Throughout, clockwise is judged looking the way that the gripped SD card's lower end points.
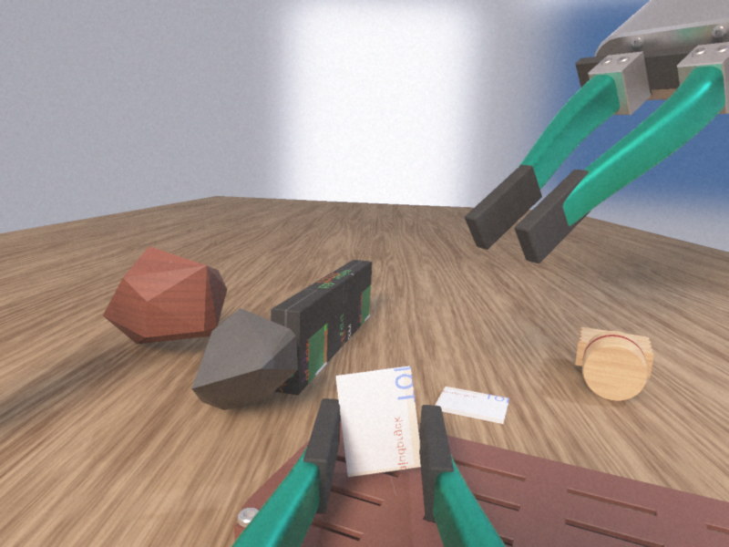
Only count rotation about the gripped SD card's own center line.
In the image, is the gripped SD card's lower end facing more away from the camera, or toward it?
Away

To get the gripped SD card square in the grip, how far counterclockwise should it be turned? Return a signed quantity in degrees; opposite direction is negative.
-6
